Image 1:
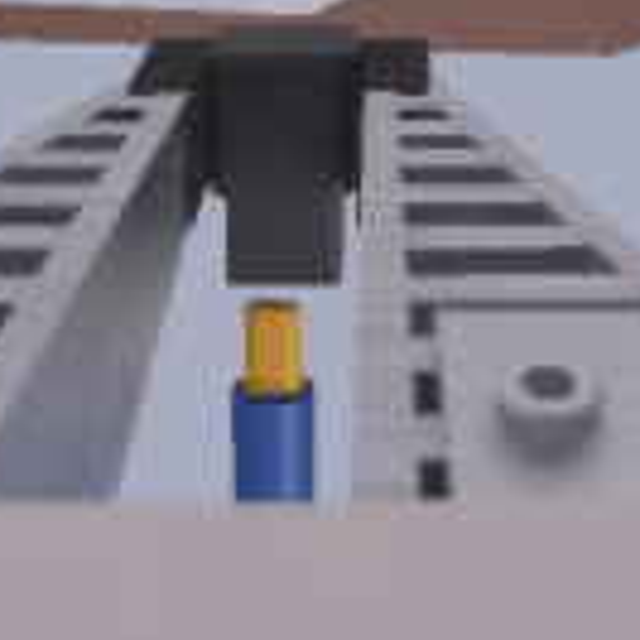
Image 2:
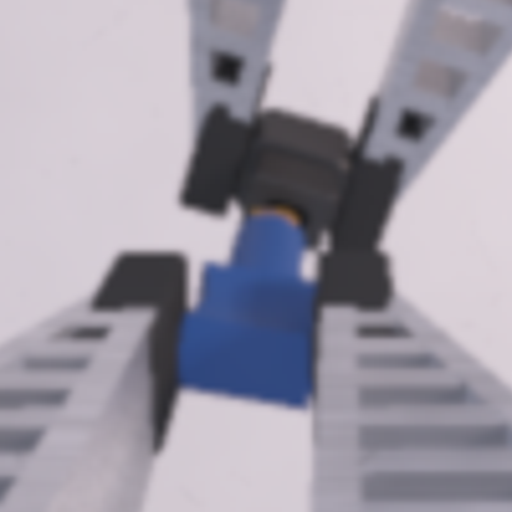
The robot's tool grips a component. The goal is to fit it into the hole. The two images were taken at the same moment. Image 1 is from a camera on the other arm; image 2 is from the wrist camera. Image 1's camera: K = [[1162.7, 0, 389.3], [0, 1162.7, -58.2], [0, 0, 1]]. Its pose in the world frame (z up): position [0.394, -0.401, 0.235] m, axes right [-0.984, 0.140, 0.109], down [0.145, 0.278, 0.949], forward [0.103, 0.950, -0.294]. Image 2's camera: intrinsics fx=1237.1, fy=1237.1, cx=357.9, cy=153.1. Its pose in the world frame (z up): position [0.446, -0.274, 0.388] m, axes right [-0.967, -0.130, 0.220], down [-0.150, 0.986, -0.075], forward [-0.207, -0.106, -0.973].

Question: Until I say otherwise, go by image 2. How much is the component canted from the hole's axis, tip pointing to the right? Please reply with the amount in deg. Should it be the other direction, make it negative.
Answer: -1
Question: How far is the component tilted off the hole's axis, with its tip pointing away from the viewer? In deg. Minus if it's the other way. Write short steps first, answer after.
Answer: Tip at (273, 222)
30 mm back along its center line: (256, 311)
If it were straight, that would be at (248, 338)
The difference has a component of 28.0 px toward the viewer
At about 8.69 px/mm, that's 28.0 / 8.69 = 3.2 mm
Its back end leans asin(3.2 / 30) = 6° that way, so its tip points away from the viewer
Final answer: 6
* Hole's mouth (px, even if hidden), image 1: (287, 269)
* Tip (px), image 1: (272, 305)
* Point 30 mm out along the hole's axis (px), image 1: (291, 535)
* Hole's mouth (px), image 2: (286, 215)
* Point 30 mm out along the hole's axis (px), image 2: (264, 327)
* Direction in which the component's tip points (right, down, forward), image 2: [-0.01, -0.25, 0.97]
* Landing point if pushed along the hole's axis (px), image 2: (275, 210)
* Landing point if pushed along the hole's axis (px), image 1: (272, 270)
